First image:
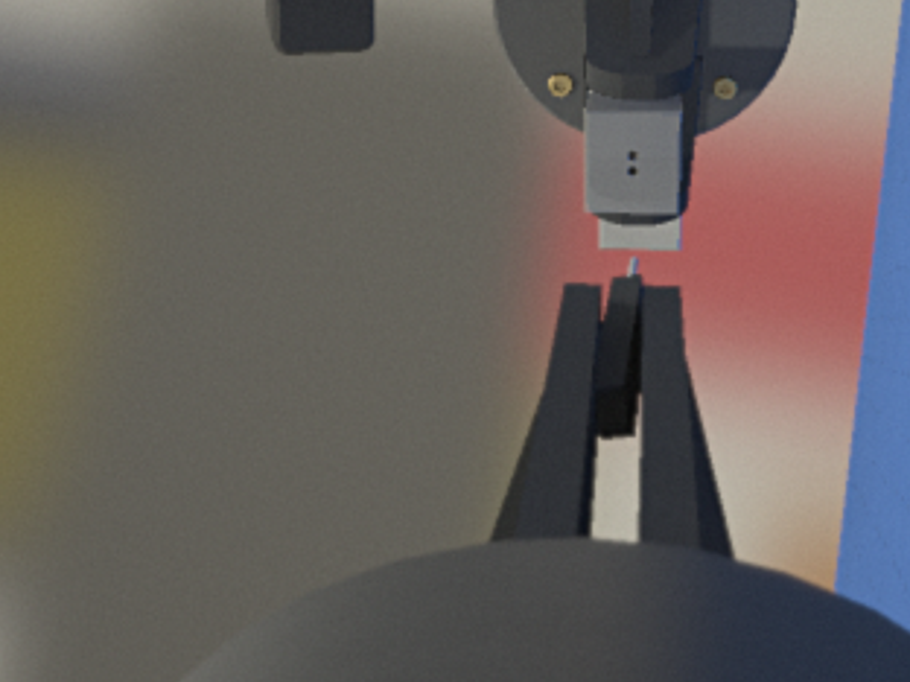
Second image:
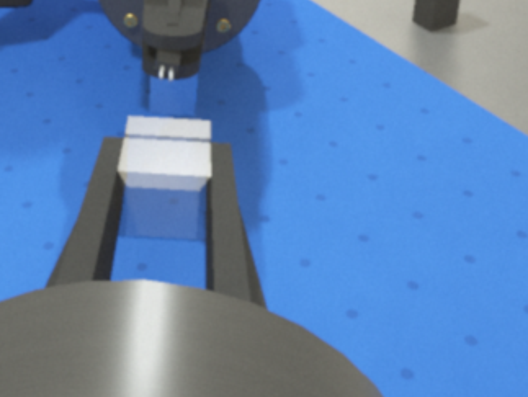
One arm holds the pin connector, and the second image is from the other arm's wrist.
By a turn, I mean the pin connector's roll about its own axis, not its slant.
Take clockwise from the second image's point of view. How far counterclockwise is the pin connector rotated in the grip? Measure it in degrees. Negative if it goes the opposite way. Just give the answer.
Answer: -12
